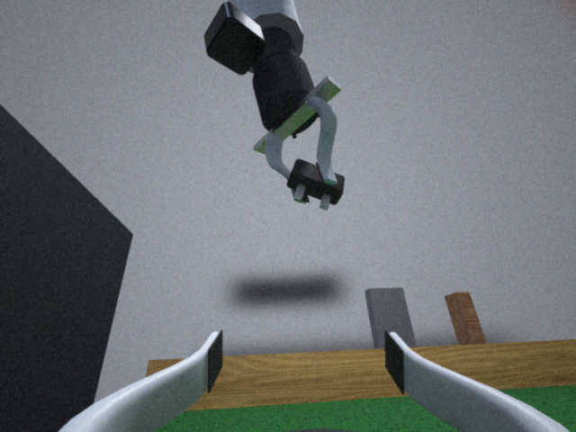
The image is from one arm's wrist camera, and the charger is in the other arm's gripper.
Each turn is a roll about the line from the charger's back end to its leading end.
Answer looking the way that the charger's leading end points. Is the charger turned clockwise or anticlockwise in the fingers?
clockwise
